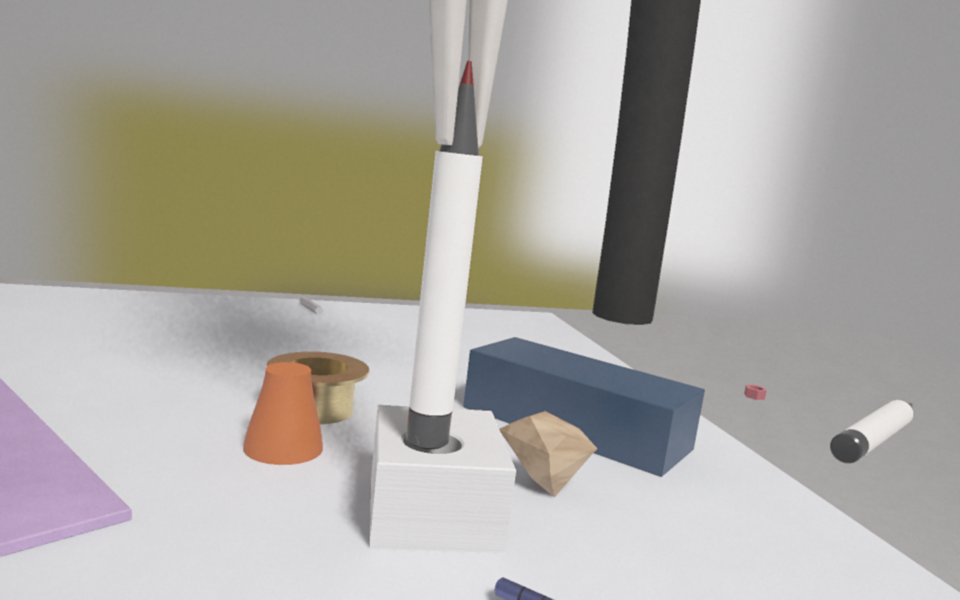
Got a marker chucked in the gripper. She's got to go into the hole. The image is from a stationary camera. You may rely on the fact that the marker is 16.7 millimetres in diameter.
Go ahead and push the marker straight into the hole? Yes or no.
Yes. It's lined up and straight, so slide it straight in.
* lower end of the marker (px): (427, 441)
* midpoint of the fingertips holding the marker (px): (459, 146)
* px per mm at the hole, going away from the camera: 1.0
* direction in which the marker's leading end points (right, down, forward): [-0.12, 0.97, 0.20]
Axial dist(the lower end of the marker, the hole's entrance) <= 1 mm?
yes
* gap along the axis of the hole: 0.2 mm
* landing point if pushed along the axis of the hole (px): (427, 441)
